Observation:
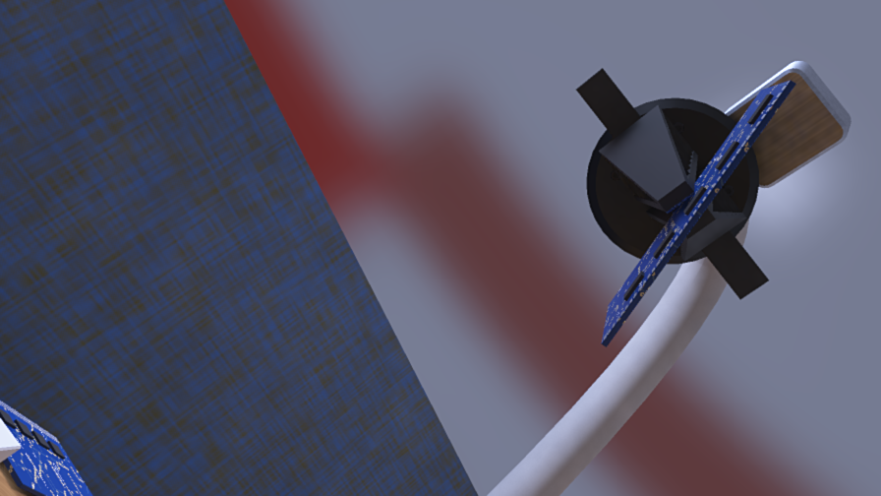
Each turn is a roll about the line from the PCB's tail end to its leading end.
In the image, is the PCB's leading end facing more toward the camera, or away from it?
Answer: Toward

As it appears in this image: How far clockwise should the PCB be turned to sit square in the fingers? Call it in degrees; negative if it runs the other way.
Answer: 19

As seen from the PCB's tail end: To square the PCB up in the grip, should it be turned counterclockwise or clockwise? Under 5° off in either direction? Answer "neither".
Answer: Counterclockwise
